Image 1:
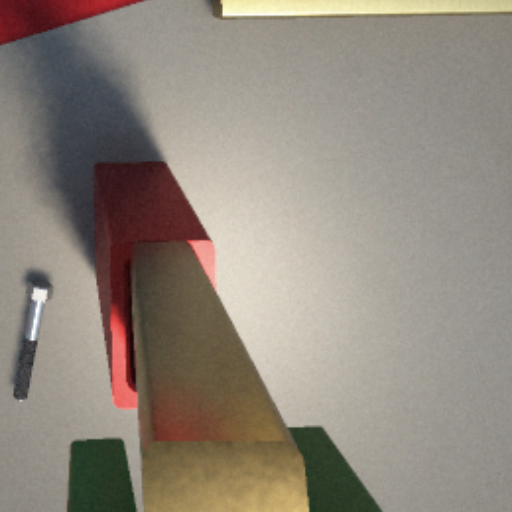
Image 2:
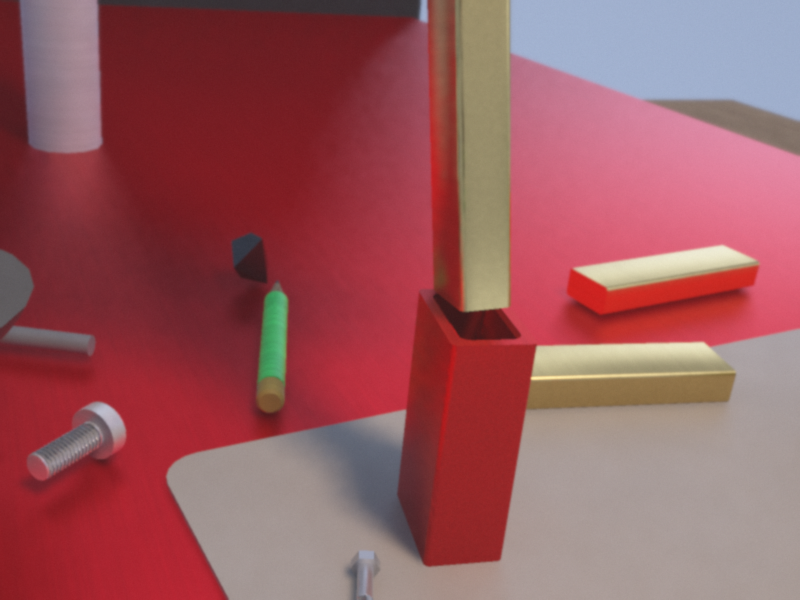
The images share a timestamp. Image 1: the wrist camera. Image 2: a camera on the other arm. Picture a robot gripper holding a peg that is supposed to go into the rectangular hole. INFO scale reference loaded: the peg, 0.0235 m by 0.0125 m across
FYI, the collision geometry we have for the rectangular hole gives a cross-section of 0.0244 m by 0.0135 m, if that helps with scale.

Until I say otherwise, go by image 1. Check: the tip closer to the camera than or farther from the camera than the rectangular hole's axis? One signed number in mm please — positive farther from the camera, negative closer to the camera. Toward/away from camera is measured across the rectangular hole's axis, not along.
-4

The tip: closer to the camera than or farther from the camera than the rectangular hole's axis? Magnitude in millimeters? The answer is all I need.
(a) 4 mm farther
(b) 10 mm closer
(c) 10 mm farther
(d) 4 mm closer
d

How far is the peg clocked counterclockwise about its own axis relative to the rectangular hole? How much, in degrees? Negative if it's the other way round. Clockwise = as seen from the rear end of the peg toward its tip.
1

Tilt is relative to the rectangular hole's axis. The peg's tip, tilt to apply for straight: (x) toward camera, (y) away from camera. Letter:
x

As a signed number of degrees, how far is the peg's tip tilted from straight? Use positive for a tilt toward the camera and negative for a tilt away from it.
-11°

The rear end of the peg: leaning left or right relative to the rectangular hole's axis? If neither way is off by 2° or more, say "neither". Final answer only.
neither
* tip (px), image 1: (164, 307)
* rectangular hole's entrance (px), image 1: (164, 323)
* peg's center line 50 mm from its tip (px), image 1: (186, 402)
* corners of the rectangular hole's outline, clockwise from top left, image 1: (128, 260), (197, 259), (200, 388), (131, 389)
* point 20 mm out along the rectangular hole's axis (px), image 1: (181, 378)
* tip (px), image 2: (470, 297)
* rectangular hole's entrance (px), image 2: (475, 315)
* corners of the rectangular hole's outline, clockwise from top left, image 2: (435, 294), (486, 294), (519, 337), (463, 338)
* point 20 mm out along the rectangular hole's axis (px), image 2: (486, 236)
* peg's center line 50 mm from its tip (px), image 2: (468, 85)
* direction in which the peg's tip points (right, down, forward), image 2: [0.03, 0.97, 0.25]
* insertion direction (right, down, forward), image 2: [-0.09, 0.91, 0.40]
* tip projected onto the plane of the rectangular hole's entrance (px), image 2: (469, 307)
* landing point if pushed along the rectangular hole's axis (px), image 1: (162, 301)

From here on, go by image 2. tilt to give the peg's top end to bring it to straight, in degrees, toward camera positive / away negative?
+8°

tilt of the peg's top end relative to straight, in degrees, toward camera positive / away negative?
-8°

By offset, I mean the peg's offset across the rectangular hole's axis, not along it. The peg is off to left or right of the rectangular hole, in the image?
Left

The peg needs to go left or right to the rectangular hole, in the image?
Right
